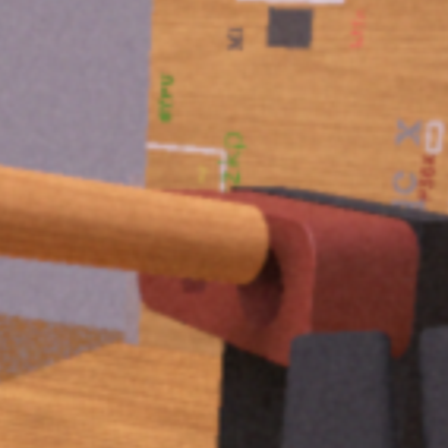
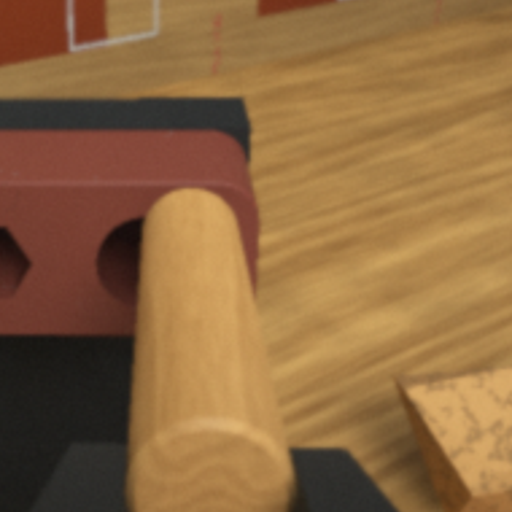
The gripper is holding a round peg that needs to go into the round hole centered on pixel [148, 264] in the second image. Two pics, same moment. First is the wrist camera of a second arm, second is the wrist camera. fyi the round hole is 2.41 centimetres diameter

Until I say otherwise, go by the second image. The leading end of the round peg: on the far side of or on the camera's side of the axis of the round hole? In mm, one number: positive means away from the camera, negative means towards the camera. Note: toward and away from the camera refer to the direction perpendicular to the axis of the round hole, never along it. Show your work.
The second image: tip at (190, 233), round hole at (148, 264)
The first image: tip at (249, 245), round hole at (259, 285)
Let g be the gap along the axis, d the offset away from the second image's camera, and s the offset to the right in the second image
s ≈ 9.6 mm
In the second image it looks -6.7 mm out along the axis: 0.45 g + 0.89 d - 0.04 s = -6.7
In the first image it looks 2.3 mm out along the axis: 0.85 g + 0.07 d - 0.52 s = 2.3
Solving: g = 9.6 mm, d = -11.9 mm
Final answer: -11.9
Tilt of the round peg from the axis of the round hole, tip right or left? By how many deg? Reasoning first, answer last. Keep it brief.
Tip at (190, 233)
50 mm back along its center line: (197, 325)
If it were straight, that would be at (201, 357)
The difference has a component of 2.7 px left
At about 5.9 px/mm, that's 2.7 / 5.9 = 0.5 mm
Its tail end leans asin(0.5 / 50) = 1° that way, so its tip points right
Final answer: 1 degree right
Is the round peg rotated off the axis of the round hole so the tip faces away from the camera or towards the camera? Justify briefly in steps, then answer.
Tip at (190, 233)
50 mm back along its center line: (197, 325)
If it were straight, that would be at (201, 357)
The difference has a component of 30.9 px towards the camera
At about 5.05 px/mm, that's 30.9 / 5.05 = 6.1 mm
Its tail end leans asin(6.1 / 50) = 7° that way, so its tip points away from the camera
Final answer: Away
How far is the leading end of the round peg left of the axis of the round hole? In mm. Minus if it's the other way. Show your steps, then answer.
Tip at (190, 233), round hole at (148, 264)
Gap along the axis ≈ 9.8 mm
Pushed straight in, it lands at (188, 214)
Its miss has a component of 42.4 px right
Scale that way ≈ 4.4 px/mm
Offset = 42.4 / 4.4 = 9.6 mm
Final answer: -9.6
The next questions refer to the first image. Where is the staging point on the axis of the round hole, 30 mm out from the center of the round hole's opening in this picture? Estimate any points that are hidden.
(161, 289)
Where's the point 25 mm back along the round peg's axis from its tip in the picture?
(164, 233)
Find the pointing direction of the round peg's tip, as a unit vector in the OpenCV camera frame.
[0.83, 0.06, 0.56]
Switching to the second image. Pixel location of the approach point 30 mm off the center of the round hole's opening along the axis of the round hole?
(148, 330)
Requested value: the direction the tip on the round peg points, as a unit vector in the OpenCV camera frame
[0.04, -0.32, 0.95]
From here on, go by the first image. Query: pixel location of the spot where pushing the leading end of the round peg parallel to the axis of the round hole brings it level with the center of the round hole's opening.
(280, 245)
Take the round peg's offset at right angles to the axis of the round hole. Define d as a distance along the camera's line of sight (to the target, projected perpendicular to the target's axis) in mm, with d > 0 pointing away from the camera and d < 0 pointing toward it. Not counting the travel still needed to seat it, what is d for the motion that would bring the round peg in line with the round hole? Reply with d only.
11.0
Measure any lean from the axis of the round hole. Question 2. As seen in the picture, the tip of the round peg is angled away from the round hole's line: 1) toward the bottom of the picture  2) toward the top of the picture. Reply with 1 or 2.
1
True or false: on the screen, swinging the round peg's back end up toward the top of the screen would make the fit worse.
True
